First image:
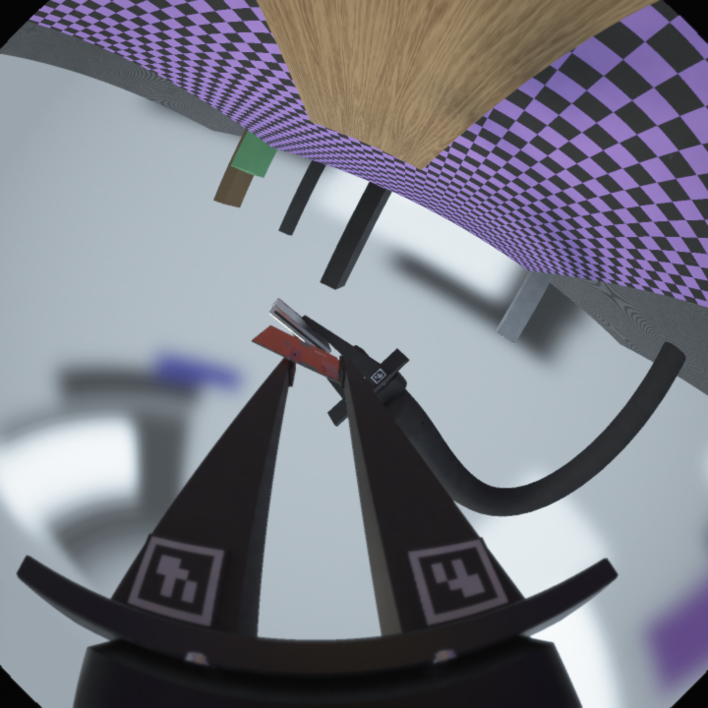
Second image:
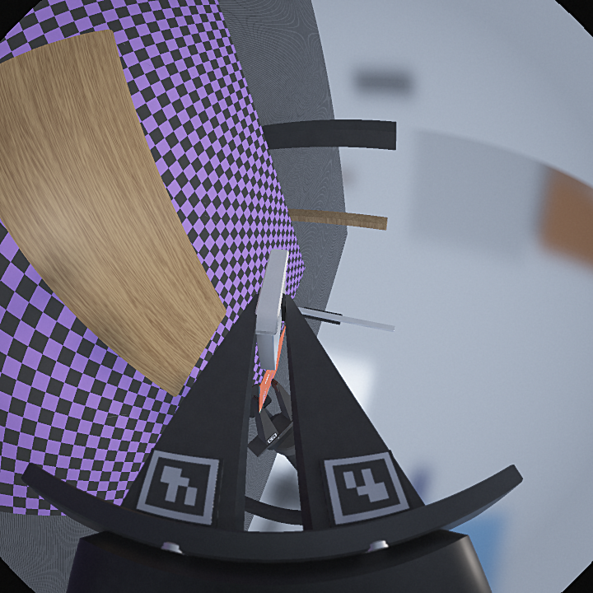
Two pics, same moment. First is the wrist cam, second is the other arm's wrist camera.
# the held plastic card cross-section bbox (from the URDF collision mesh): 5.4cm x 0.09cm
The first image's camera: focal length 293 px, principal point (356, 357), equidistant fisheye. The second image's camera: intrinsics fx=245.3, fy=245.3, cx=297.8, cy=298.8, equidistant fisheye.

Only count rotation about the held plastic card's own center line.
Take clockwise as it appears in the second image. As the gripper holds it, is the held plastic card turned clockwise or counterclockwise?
Counterclockwise

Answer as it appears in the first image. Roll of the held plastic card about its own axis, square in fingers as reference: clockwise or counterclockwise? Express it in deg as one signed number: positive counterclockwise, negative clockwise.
-24

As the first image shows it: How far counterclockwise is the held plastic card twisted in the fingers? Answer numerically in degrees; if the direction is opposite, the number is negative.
-24

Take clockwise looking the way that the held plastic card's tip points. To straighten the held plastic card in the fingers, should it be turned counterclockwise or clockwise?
Counterclockwise
